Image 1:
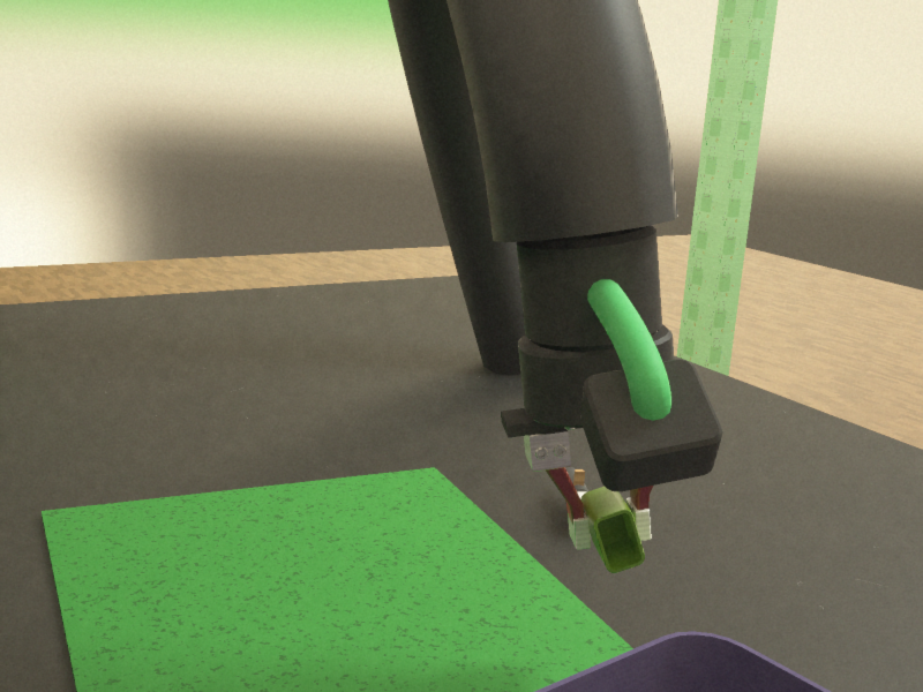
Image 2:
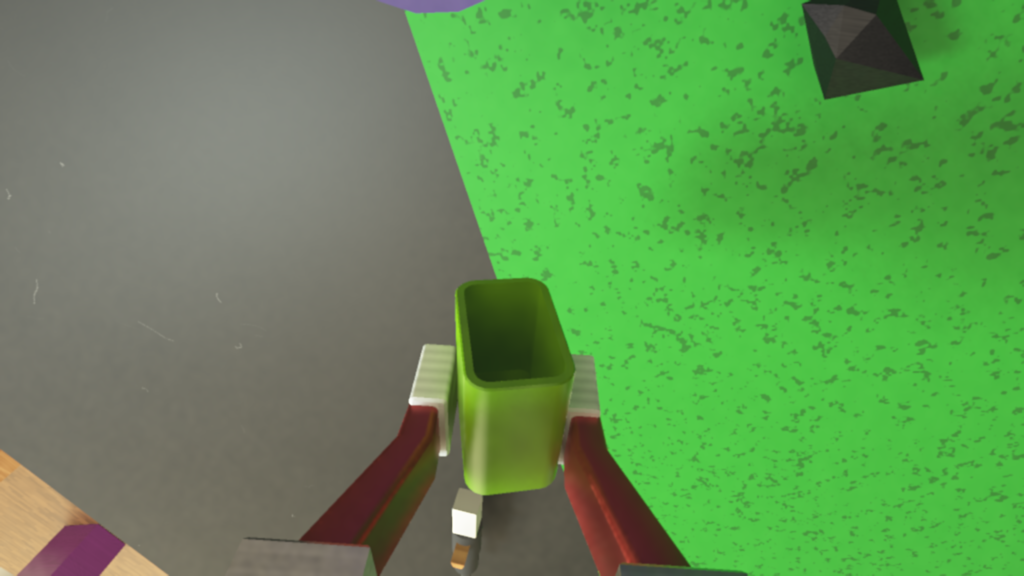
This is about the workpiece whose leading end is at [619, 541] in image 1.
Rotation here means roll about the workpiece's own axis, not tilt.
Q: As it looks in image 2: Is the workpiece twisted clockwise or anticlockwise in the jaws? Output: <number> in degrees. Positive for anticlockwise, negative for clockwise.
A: 11.4

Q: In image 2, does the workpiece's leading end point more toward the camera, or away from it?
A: Toward

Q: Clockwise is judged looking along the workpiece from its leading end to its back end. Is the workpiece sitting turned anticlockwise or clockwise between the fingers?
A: Anticlockwise

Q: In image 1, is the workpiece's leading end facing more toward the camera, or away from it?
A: Toward
